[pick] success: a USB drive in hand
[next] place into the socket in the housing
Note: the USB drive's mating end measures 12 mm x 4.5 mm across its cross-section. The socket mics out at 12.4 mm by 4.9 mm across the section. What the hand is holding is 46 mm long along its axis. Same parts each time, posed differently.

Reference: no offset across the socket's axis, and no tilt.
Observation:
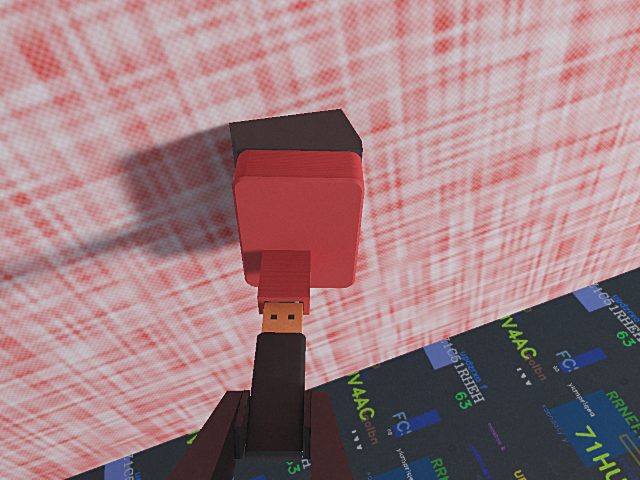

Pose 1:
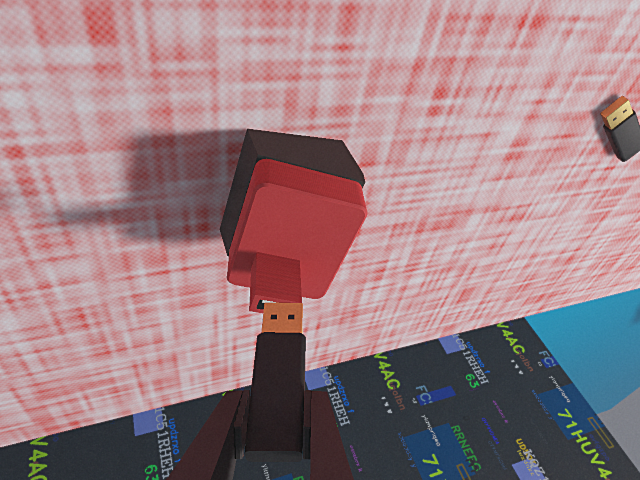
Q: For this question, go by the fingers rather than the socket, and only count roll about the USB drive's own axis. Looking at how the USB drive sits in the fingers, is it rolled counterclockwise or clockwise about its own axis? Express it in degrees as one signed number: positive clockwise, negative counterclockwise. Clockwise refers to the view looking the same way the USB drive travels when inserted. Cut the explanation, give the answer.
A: 0
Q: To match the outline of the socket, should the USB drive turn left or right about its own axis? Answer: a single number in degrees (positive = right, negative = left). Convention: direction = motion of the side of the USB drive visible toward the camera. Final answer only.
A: 18
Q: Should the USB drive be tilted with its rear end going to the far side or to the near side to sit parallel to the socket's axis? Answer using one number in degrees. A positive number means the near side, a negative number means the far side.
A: 2
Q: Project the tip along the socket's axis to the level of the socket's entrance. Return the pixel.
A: (283, 287)

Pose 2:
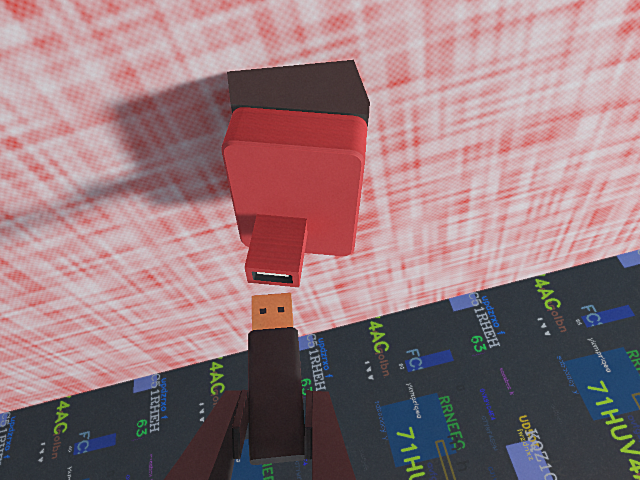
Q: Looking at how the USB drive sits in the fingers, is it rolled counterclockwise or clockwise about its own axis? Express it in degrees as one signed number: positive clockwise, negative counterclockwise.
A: 0
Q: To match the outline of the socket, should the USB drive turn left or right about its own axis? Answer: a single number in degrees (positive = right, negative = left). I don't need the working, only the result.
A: 0
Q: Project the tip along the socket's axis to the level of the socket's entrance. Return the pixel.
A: (274, 285)

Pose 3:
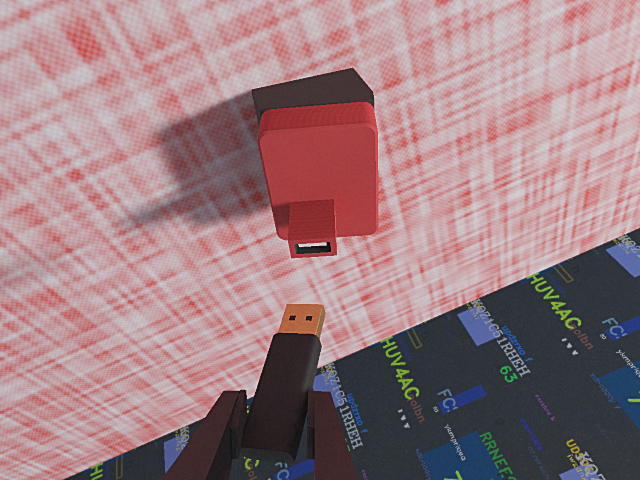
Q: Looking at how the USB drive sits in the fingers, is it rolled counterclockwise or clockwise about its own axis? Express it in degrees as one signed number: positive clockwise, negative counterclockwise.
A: -14
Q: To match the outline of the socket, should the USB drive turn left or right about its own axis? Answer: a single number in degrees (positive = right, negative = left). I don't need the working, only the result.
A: 7
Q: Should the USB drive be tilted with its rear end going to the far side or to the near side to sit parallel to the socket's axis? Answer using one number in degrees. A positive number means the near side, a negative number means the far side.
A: 0
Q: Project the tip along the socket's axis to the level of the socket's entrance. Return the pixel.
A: (307, 254)

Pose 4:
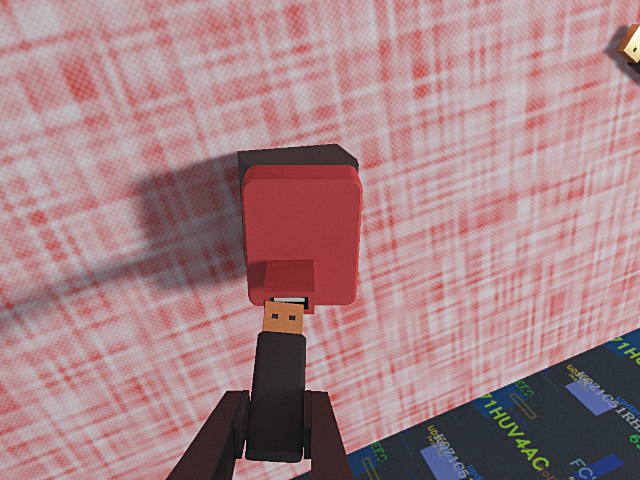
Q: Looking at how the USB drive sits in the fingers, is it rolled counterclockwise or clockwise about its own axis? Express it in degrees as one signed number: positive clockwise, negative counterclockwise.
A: 8
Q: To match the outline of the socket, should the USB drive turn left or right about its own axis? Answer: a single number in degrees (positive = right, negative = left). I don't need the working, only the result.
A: -8
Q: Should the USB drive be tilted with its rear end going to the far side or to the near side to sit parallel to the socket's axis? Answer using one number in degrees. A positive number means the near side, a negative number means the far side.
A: 17
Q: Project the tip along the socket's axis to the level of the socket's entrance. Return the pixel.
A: (284, 302)

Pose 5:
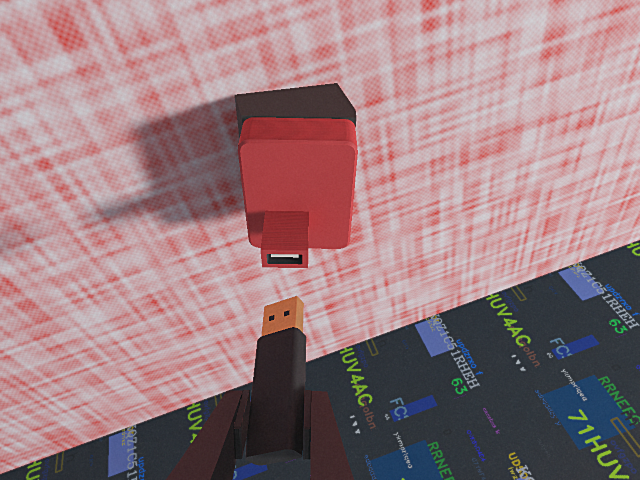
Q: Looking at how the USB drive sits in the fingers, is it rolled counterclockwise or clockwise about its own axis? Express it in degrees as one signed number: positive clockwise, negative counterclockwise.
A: -29
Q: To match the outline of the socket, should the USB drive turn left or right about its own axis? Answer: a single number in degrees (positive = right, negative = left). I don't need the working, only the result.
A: 29
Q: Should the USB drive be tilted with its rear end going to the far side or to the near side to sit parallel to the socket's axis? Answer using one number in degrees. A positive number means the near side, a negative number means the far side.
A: 2
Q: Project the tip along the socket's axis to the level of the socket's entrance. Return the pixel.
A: (287, 256)
